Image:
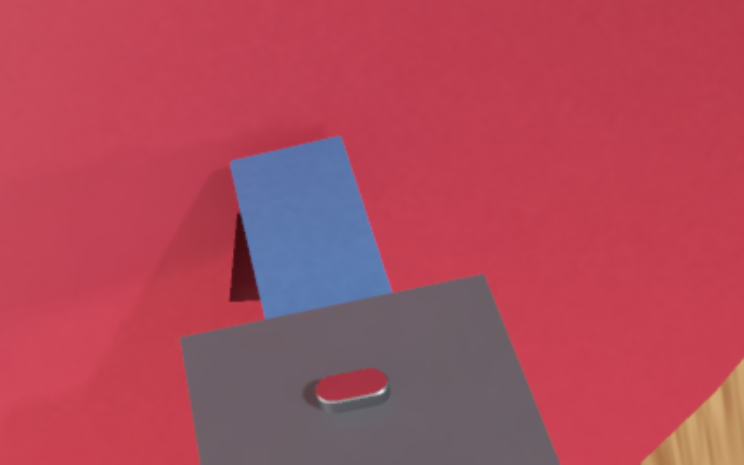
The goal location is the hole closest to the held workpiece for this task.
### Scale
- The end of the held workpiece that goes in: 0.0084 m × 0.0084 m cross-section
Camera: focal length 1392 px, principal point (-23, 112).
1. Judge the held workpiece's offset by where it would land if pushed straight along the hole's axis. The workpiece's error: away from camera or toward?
Toward the camera.
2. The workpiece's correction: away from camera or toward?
Away from the camera.
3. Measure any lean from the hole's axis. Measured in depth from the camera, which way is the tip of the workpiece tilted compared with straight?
Toward the camera
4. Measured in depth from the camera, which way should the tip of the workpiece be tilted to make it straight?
Away from the camera
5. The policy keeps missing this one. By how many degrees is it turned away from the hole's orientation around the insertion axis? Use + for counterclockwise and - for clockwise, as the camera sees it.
15.2°
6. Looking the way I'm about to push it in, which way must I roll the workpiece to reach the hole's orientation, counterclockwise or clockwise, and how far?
Clockwise, 15.2°.
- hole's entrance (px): (290, 256)
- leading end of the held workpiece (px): (292, 185)
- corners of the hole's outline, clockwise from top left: (236, 213), (355, 209), (342, 298), (229, 301)
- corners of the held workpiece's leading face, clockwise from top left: (231, 160), (337, 135), (351, 210), (250, 232)
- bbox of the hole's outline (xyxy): [229, 209, 355, 301]
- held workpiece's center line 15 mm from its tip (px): (333, 334)
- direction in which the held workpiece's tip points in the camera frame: [-0.01, -0.64, 0.77]
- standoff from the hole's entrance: 1.1 mm
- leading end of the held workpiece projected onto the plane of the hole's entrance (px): (290, 176)
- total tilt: 5.4°
